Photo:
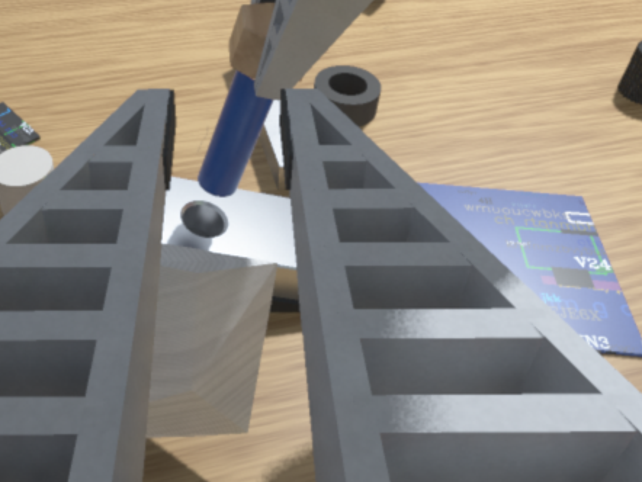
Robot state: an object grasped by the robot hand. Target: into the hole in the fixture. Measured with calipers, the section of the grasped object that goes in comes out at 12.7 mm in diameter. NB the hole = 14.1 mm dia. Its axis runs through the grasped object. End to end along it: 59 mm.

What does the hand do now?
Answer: It's lined up and straight, so slide it straight in.
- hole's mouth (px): (204, 218)
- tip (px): (216, 183)
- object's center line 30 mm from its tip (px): (245, 109)
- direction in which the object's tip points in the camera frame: [-0.28, 0.73, 0.62]
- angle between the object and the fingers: 0°
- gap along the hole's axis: 0.016 m
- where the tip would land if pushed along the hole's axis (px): (202, 218)
